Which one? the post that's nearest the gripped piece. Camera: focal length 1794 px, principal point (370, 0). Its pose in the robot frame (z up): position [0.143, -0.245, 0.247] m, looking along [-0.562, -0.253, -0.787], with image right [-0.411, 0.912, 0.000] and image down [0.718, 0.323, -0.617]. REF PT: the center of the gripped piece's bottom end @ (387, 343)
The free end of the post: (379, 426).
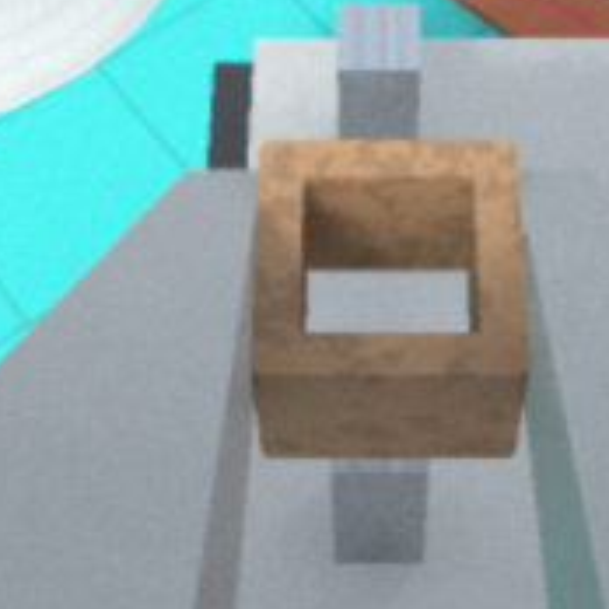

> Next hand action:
It's lined up and straight, so push it straight on.
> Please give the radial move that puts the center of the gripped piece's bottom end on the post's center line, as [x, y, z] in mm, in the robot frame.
[-1.2, -1.3, 0.0]
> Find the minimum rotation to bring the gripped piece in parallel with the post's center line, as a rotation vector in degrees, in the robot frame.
[0, 0, 0]
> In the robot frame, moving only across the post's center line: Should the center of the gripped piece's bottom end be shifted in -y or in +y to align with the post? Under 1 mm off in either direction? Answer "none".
-y
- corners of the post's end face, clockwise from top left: (332, 382), (427, 382), (429, 472), (330, 472)
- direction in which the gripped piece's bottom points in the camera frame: [0.00, 0.61, 0.79]
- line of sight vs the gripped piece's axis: 27 deg
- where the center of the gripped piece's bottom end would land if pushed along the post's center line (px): (386, 442)
